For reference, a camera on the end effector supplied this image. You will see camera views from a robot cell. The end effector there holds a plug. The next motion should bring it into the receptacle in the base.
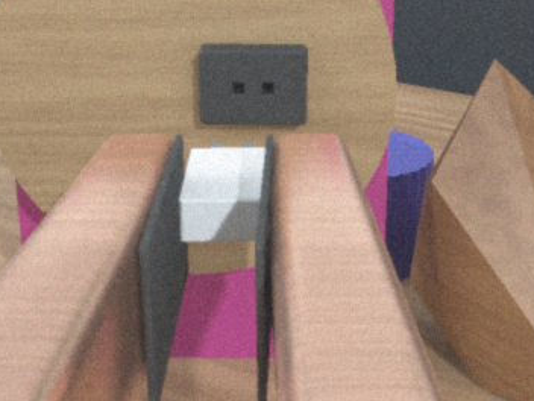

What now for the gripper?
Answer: Swing the plug's back end 3 degrees farther from the camera, pivoting on its tip. Shift the plug 2 mm right and 4 mm closer to the camera. Then push it straight in.
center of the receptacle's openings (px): (253, 89)
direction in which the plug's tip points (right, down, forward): [-0.02, -0.28, 0.96]
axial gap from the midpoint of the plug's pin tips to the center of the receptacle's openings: 17 mm
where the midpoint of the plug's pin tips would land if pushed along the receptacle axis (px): (240, 107)
